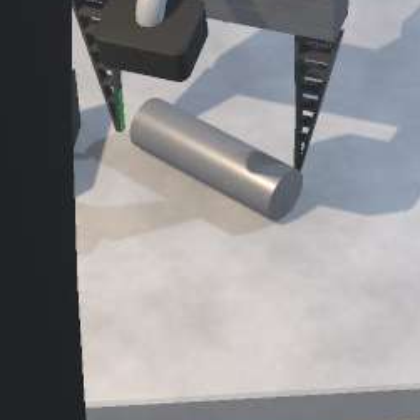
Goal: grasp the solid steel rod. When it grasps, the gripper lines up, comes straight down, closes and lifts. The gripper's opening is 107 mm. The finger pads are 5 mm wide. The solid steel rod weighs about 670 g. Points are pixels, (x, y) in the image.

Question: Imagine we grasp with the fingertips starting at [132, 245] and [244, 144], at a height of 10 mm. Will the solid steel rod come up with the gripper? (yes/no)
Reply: yes
